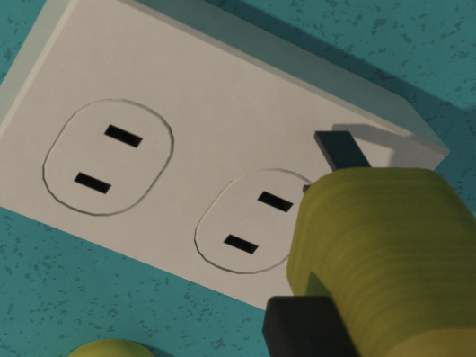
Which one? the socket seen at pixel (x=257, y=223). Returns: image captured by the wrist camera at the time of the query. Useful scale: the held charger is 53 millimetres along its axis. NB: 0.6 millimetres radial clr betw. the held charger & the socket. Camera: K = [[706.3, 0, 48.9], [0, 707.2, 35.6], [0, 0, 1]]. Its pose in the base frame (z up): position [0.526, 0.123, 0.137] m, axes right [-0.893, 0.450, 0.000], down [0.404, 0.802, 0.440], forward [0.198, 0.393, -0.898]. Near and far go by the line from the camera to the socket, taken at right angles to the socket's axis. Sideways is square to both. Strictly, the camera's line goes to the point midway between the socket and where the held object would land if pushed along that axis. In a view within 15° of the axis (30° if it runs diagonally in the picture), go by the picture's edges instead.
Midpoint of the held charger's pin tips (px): (324, 160)
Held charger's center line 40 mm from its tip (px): (421, 336)
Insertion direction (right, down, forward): [0.00, -0.44, 0.90]
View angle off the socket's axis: 43°
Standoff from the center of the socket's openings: 4.5 mm
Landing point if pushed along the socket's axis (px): (316, 146)
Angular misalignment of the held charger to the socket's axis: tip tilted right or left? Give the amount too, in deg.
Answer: Right, 1°
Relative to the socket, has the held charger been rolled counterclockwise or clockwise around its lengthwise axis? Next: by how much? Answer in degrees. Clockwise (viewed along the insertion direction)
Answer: Counterclockwise, 27°
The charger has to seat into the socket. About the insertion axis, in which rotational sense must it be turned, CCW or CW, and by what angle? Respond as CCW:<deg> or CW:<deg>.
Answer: CW:27
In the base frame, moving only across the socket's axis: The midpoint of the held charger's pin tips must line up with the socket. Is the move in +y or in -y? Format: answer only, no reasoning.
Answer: +y
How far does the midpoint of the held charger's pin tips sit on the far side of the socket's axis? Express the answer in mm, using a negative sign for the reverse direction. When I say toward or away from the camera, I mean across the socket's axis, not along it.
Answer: -12.9
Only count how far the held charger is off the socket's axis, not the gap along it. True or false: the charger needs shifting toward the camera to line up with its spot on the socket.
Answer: False
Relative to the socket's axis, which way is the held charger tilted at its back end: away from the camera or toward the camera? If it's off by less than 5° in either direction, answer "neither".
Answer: neither
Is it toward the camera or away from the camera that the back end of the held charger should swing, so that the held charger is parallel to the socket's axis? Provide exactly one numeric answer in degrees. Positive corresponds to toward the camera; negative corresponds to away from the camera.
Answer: +1
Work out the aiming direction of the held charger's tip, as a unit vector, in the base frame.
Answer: [-0.02, -0.02, -1.00]
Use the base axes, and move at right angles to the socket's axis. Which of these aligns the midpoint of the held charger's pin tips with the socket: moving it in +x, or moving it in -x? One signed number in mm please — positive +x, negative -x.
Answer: +16.7
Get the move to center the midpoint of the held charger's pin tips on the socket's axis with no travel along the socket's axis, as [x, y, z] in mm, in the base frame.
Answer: [16.7, 13.2, 0.0]
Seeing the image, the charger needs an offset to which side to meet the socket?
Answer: The left
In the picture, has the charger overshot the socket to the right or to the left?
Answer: It has overshot to the right.
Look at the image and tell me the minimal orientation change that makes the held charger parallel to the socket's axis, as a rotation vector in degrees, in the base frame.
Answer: [1, -1, 0]
